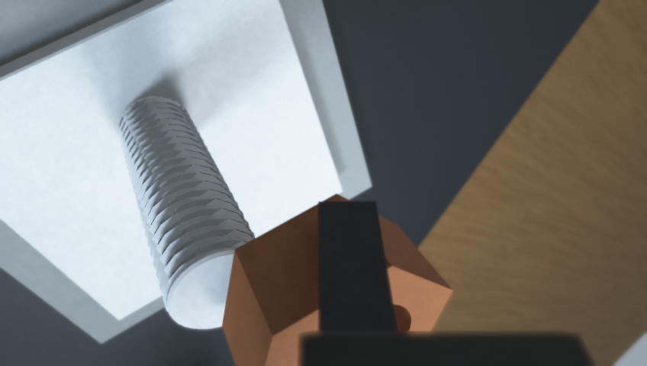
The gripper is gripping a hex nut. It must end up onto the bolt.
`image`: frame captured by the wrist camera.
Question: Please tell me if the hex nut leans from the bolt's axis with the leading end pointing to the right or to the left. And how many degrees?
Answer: Right, 1.4°

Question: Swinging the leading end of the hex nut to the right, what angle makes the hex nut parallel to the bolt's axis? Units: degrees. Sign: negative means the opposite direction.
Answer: -1.4

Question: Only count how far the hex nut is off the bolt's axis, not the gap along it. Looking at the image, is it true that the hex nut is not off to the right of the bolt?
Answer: No

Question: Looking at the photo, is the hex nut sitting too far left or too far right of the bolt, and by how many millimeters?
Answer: Too far right, 18.9 mm

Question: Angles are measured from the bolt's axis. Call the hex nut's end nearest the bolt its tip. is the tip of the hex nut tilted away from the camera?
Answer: no
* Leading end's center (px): (311, 272)
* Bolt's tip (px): (222, 293)
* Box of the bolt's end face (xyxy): [170, 254, 269, 329]
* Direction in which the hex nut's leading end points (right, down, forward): [-0.42, -0.57, 0.70]
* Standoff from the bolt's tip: 4.2 mm
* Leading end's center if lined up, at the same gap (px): (228, 307)
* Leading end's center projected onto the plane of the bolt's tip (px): (303, 260)
